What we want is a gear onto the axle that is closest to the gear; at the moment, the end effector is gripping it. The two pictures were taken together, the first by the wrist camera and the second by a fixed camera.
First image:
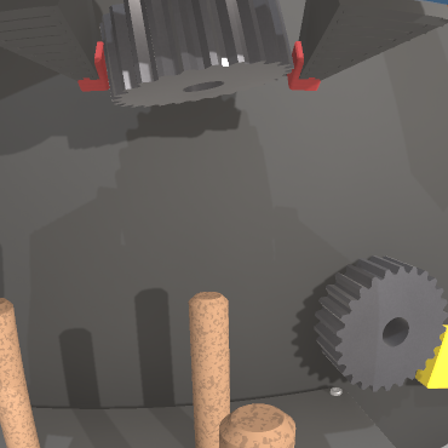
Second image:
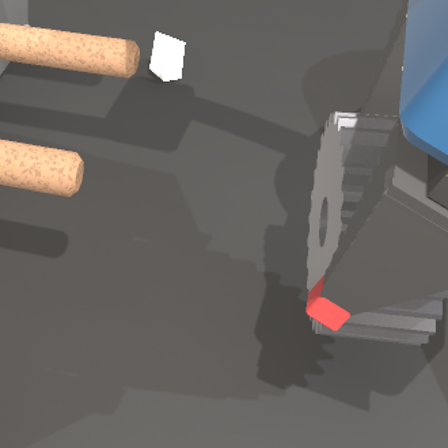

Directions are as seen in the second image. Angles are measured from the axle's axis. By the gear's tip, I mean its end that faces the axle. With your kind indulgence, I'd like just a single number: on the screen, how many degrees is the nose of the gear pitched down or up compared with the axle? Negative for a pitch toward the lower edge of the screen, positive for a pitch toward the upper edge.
-5°
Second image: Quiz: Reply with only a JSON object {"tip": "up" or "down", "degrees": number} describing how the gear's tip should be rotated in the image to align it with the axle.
{"tip": "up", "degrees": 5}
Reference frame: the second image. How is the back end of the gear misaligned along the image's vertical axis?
Tilted up
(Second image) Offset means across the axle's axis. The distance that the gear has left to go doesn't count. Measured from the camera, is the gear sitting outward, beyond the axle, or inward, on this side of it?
Inward
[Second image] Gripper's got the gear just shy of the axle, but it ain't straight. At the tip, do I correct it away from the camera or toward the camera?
Away
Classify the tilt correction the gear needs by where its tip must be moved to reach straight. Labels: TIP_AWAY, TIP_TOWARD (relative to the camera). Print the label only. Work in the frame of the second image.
TIP_AWAY
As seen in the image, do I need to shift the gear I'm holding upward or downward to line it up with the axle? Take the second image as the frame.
upward
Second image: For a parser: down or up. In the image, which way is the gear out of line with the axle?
down
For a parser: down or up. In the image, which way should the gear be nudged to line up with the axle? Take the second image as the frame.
up
